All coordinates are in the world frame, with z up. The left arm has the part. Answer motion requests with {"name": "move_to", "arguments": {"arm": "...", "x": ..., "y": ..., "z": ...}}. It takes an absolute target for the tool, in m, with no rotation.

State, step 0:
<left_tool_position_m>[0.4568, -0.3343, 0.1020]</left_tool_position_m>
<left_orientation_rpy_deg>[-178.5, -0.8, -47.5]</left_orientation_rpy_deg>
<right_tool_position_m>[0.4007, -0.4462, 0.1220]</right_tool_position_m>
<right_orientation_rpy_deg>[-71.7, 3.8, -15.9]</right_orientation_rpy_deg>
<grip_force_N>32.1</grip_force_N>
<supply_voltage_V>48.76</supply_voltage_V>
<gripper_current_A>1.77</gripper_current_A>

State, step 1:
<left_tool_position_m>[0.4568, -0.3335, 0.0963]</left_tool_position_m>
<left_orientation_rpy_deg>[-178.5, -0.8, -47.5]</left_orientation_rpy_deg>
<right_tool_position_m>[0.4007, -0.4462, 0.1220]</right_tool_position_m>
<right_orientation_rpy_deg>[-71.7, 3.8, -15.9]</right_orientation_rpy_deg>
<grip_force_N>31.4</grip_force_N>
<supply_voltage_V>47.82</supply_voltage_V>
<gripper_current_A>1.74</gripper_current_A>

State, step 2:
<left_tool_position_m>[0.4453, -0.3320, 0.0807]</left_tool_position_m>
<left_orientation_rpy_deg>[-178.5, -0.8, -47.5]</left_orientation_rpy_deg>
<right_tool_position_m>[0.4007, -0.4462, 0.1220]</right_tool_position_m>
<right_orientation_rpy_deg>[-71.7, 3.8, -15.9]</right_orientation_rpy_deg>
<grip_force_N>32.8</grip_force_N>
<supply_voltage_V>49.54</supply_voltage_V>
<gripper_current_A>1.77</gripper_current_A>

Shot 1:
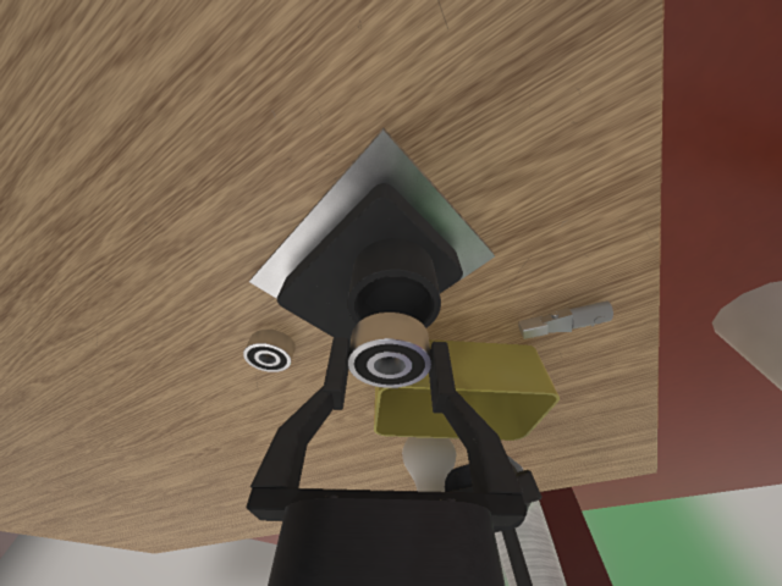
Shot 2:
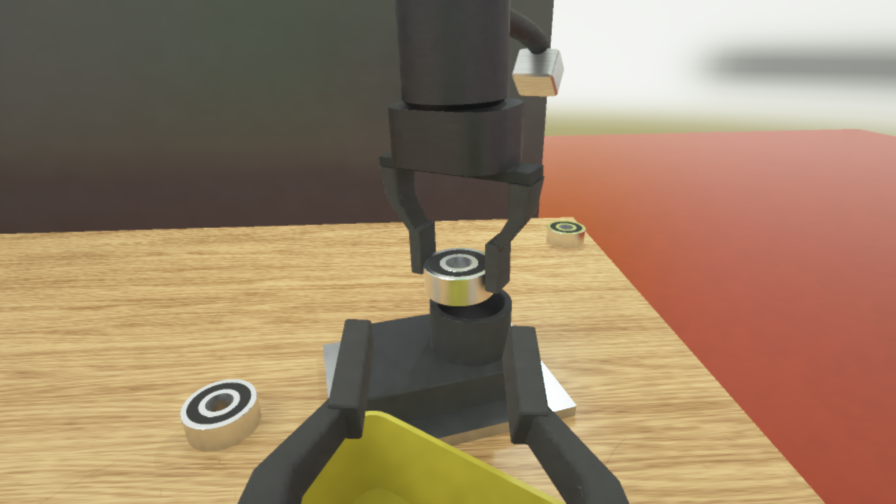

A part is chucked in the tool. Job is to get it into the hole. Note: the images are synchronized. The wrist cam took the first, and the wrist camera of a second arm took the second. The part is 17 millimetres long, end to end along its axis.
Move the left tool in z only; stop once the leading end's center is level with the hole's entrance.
{"name": "move_to", "arguments": {"arm": "left", "x": 0.4453, "y": -0.3320, "z": 0.0675}}
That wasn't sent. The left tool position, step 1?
[0.4568, -0.3335, 0.0963]
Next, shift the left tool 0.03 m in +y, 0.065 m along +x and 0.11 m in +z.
{"name": "move_to", "arguments": {"arm": "left", "x": 0.5103, "y": -0.3020, "z": 0.1907}}
